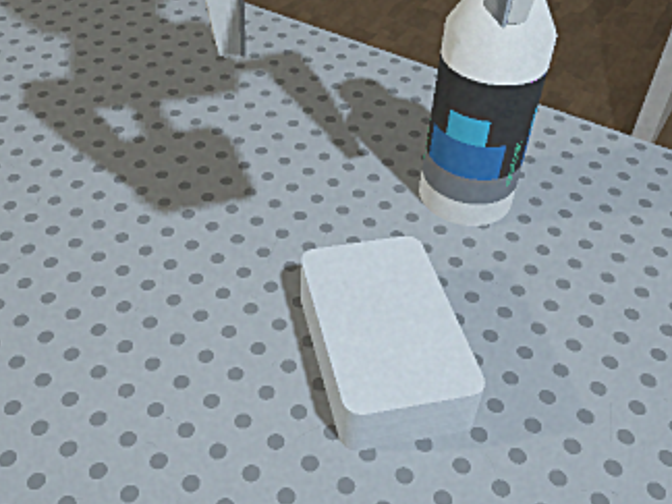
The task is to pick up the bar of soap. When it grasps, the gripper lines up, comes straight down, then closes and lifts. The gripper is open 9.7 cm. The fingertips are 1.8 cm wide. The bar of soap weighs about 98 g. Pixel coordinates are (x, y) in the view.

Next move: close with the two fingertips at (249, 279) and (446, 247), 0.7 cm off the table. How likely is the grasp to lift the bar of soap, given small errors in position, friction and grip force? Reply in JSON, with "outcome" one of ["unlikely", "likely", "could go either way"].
{"outcome": "could go either way"}
